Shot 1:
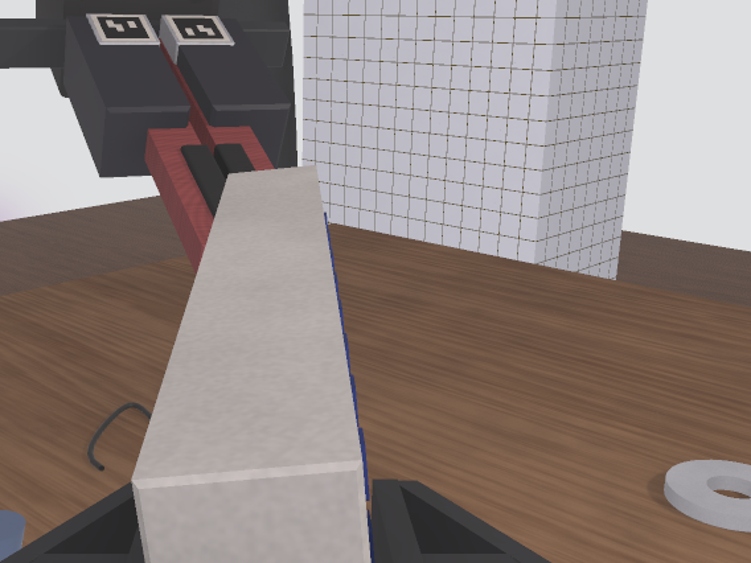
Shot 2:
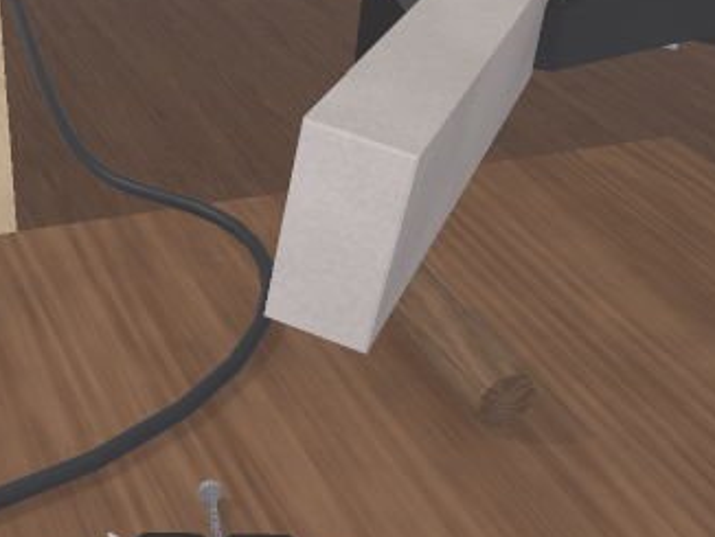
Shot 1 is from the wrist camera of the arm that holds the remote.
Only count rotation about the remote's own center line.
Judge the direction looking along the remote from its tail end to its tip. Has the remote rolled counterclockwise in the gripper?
Yes
